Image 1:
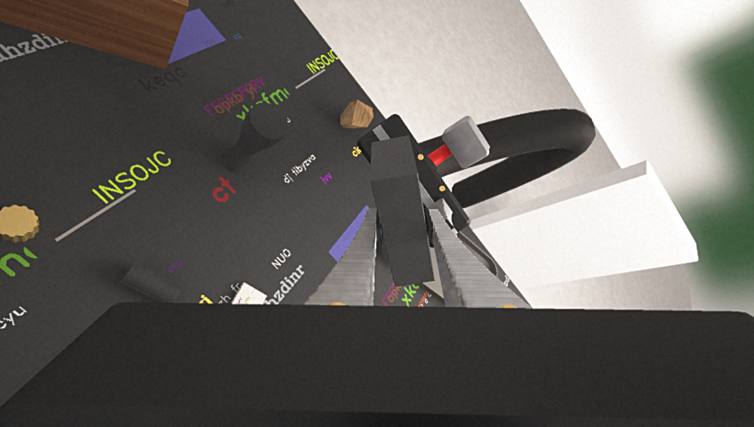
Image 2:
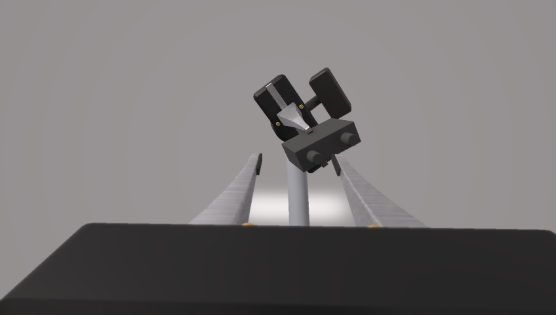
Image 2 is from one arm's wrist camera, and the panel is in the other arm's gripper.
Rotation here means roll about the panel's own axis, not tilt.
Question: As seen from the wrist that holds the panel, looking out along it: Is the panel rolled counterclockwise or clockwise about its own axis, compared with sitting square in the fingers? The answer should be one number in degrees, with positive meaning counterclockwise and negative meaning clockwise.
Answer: 11

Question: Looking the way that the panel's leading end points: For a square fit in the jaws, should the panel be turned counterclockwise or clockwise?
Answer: Clockwise

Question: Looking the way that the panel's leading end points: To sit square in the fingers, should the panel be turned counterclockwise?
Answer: No
